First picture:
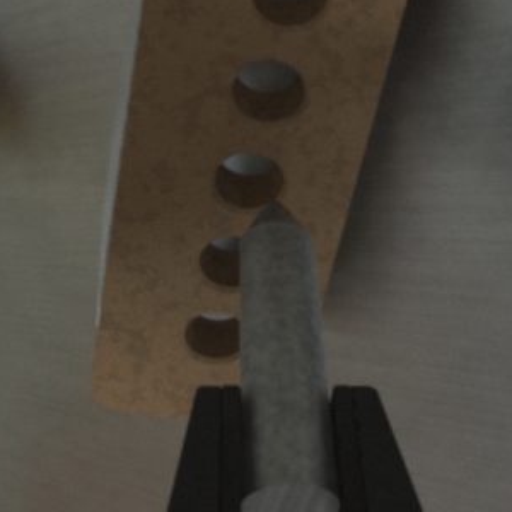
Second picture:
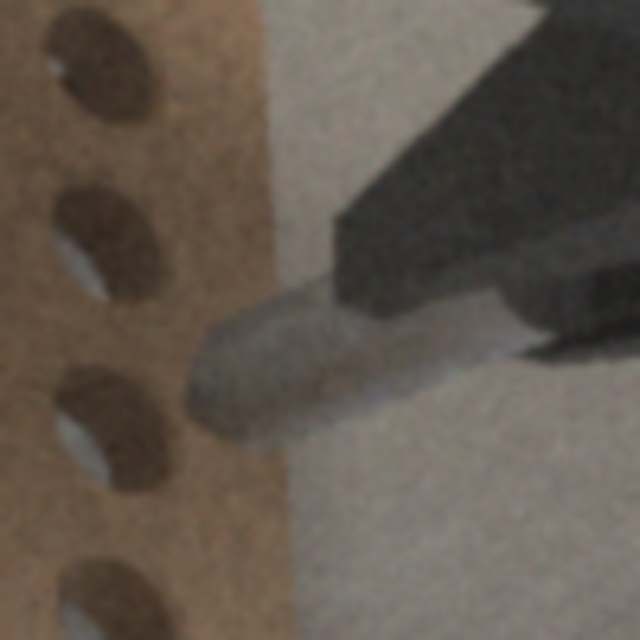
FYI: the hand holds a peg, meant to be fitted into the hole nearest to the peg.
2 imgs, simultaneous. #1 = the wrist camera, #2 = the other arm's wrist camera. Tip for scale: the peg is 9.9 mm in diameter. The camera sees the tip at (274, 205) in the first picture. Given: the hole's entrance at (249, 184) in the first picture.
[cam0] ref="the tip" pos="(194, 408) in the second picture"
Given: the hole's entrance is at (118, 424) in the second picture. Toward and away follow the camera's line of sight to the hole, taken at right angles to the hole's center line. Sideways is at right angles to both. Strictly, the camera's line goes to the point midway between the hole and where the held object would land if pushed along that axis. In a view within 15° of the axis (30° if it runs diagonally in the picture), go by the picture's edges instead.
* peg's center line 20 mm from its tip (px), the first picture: (282, 355)
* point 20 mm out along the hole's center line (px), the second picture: (295, 294)
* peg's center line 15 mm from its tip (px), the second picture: (338, 347)
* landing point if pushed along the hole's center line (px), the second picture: (159, 433)
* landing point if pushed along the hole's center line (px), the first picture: (274, 185)

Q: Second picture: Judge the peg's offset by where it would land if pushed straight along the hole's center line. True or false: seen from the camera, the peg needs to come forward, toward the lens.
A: True

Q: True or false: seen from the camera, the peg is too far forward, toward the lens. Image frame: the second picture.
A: False

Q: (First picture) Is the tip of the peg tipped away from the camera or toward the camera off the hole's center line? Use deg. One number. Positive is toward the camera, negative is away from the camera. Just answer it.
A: 10

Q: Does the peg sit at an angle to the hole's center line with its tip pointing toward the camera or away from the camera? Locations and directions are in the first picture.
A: toward

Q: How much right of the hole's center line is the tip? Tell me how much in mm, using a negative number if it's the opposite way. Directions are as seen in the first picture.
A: 3.6

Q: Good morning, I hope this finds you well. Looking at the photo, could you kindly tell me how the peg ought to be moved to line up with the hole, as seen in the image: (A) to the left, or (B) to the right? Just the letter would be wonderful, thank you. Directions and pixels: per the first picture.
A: A
